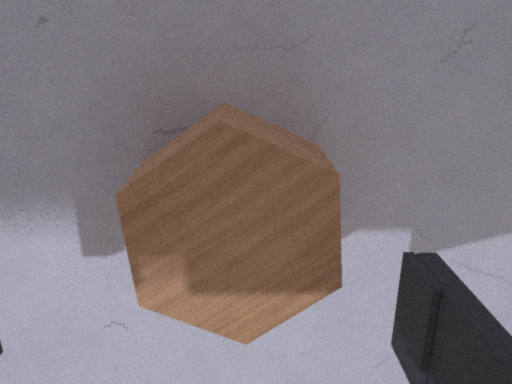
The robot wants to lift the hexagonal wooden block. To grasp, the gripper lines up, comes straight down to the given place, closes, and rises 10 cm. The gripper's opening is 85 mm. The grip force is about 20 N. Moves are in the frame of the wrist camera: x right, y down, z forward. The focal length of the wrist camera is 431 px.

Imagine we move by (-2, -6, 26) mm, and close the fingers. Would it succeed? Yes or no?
Yes

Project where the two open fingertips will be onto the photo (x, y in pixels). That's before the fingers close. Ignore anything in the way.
(45, 256) and (358, 252)

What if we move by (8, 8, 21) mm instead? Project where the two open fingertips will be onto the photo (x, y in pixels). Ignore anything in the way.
(75, 316) and (401, 311)

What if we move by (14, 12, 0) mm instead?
(62, 364) and (463, 356)
